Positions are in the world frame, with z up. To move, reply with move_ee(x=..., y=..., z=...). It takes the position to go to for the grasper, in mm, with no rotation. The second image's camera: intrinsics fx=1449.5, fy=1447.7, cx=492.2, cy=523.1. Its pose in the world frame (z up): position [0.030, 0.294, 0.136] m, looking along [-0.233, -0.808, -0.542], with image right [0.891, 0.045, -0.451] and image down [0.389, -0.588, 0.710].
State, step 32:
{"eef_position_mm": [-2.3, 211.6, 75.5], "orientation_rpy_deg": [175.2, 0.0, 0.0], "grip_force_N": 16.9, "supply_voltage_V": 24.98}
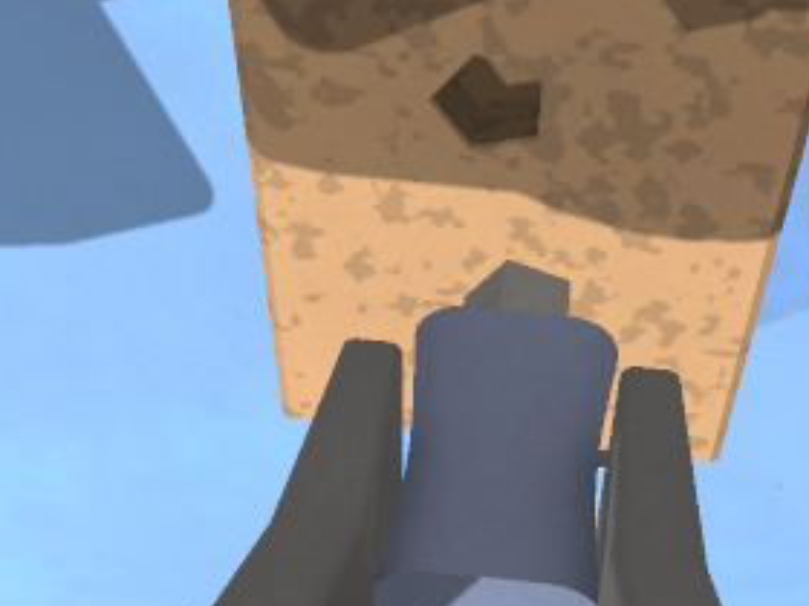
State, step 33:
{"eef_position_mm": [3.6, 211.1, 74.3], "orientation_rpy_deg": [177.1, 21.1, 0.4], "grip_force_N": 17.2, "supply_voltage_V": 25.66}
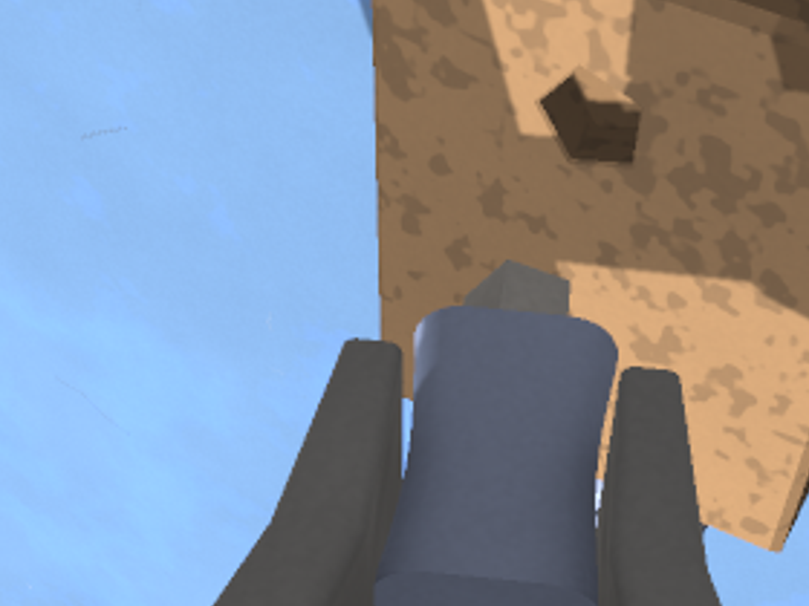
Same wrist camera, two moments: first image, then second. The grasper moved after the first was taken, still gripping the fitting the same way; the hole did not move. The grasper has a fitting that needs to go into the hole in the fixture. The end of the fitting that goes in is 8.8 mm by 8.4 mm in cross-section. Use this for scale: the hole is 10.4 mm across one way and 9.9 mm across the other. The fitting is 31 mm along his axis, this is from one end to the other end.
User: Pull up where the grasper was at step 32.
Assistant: [-2.3, 211.6, 75.5]
